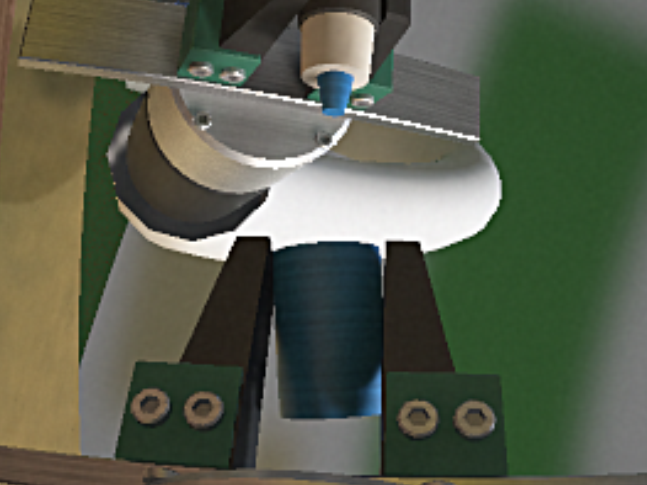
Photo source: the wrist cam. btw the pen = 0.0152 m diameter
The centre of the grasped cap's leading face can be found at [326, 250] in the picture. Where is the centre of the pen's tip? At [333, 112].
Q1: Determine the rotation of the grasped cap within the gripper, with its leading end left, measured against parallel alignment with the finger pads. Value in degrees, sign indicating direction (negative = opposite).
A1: +5

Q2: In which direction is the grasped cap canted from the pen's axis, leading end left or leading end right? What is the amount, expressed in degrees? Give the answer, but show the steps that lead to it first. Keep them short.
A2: Leading end at [326, 250]
30 mm back along its center line: [334, 410]
If it were straight, that would be at [320, 411]
The difference has a component of 14.1 px right
At about 5.4 px/mm, that's 14.1 / 5.4 = 2.6 mm
Its back end leans asin(2.6 / 30) = 5° that way, so its leading end points left
=> Left, 5°
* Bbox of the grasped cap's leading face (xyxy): [272, 240, 379, 258]
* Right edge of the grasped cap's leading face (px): [379, 248]
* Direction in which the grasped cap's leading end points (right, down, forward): [-0.06, -0.99, 0.10]
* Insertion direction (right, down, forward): [0.03, -0.99, 0.11]
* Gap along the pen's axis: 28.3 mm
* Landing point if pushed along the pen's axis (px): [332, 109]
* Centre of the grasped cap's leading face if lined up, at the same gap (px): [326, 252]
